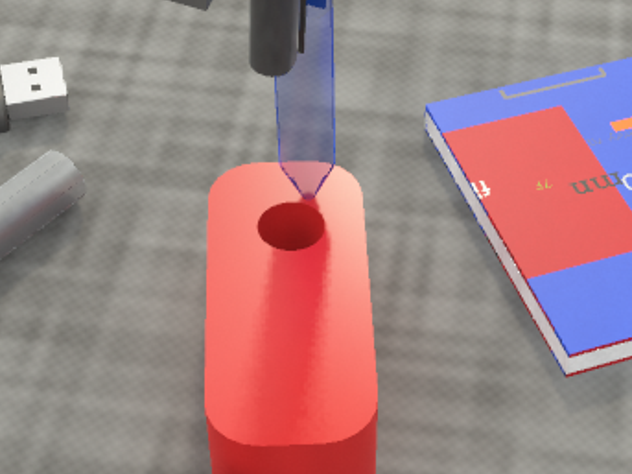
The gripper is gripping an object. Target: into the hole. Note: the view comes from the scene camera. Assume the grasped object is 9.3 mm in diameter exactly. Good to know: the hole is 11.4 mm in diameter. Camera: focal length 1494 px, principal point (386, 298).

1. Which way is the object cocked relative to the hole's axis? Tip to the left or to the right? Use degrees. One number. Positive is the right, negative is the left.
1

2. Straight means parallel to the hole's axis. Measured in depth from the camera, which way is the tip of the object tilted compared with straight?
Away from the camera

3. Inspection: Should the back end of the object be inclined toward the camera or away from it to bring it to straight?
The back end should be inclined 3° away from the camera.

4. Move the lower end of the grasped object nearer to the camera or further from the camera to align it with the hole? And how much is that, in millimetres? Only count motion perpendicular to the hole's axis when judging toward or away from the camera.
Nearer, 7.1 mm

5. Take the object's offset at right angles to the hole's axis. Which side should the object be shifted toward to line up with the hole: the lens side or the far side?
the lens side

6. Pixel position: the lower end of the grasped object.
(308, 194)

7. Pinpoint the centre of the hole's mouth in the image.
(291, 226)

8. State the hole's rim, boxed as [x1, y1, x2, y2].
[257, 202, 325, 250]

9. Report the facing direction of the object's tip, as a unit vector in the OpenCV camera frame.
[-0.02, 0.63, 0.78]

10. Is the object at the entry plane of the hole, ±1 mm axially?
Yes

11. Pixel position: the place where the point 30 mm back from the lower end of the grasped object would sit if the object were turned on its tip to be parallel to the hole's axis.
(305, 56)

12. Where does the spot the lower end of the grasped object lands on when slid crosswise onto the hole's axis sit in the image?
(291, 225)

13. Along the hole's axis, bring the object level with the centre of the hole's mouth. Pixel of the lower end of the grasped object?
(308, 195)
